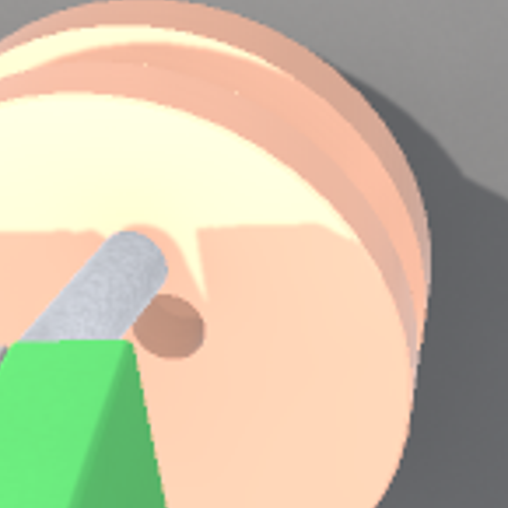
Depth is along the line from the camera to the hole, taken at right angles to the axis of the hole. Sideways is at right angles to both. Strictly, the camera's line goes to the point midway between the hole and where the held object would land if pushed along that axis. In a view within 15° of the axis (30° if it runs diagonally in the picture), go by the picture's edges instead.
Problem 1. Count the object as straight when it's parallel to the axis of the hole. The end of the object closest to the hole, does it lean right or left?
It leans right.
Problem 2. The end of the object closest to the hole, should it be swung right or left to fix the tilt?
It should be swung left.
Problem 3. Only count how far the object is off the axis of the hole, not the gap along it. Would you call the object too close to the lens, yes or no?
Yes
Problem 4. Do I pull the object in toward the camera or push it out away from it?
Push it out away from the camera, 6.3 mm.
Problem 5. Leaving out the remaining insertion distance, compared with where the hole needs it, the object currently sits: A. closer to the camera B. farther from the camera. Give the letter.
A
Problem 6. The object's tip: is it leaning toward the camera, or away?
toward
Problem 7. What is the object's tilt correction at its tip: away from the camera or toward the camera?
The tip needs 7° away from the camera.
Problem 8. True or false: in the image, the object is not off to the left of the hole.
False
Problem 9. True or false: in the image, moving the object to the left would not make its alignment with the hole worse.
False
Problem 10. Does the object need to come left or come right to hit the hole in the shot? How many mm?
Right, 5.3 mm
